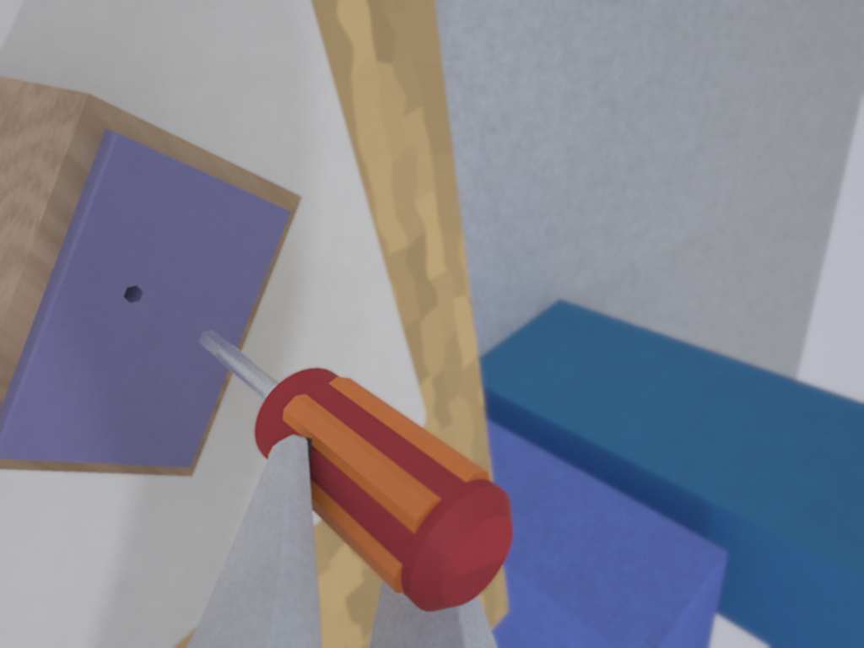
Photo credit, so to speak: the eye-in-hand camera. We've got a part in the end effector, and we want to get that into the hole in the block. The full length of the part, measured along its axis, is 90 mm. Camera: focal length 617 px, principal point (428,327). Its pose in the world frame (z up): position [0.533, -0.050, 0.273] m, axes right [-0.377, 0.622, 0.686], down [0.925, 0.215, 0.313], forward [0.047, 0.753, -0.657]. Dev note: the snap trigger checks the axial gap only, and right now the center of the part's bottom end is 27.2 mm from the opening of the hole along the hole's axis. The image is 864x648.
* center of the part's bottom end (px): (207,338)
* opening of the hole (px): (133,294)
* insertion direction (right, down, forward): [-0.69, -0.31, 0.66]
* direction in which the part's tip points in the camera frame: [-0.67, -0.34, 0.66]
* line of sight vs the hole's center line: 25.5°
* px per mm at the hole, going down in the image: 3.7
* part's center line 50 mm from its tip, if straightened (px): (329,425)
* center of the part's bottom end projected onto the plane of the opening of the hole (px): (162,305)
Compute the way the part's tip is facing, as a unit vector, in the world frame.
[-0.03, 0.01, -1.00]
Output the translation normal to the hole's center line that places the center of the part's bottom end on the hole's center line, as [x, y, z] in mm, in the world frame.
[-0.9, -8.1, 0.0]
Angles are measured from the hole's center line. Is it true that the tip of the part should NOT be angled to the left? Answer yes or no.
no
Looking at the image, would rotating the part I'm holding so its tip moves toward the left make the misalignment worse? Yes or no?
No
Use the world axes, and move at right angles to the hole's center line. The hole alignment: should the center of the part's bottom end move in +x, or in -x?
-x
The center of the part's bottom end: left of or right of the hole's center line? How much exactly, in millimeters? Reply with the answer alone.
right, 6.5 mm
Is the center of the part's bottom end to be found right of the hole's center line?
yes
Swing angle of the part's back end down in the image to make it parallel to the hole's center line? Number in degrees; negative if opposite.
-1.4
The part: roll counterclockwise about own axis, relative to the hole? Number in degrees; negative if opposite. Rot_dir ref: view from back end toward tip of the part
-2.9
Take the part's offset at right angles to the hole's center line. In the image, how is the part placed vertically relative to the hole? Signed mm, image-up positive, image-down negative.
-5.0 mm
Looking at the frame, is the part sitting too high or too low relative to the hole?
Too low
